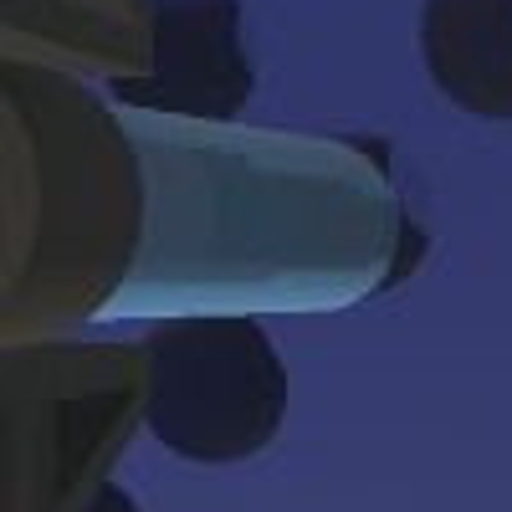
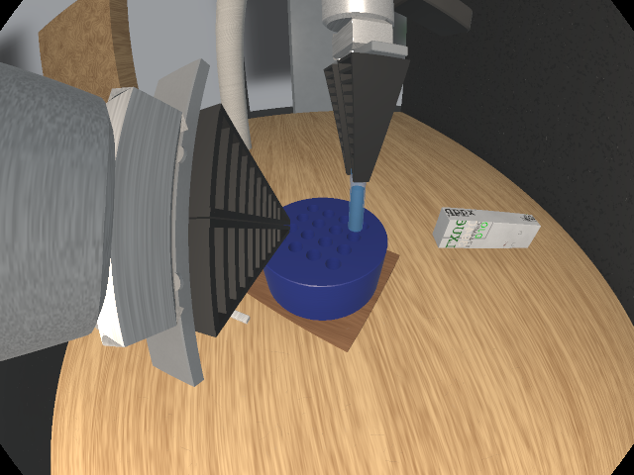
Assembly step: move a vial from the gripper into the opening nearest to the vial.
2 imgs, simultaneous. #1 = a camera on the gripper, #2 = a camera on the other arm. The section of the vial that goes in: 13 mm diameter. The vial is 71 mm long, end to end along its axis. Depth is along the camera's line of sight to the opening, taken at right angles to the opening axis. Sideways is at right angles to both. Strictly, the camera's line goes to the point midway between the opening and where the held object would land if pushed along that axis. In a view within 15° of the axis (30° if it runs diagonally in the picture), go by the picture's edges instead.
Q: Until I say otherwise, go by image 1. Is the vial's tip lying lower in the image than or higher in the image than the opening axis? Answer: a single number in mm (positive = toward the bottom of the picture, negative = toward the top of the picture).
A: 0
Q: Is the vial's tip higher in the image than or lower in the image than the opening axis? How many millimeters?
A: 0 mm
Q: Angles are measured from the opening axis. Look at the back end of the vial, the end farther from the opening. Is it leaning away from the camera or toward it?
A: Toward it
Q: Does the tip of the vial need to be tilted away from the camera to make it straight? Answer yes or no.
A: no
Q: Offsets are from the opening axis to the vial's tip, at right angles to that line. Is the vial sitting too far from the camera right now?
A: No
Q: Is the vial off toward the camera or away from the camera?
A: toward the camera
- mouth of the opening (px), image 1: (352, 214)
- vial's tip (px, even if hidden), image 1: (320, 226)
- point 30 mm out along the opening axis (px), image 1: (219, 270)
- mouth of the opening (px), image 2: (353, 237)
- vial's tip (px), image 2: (355, 228)
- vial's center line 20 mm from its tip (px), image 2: (356, 208)
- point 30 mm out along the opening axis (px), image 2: (356, 210)
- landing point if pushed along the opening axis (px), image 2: (354, 236)
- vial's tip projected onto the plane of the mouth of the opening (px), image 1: (360, 209)
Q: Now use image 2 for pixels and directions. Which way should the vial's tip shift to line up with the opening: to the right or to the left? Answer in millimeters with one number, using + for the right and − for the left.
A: 0
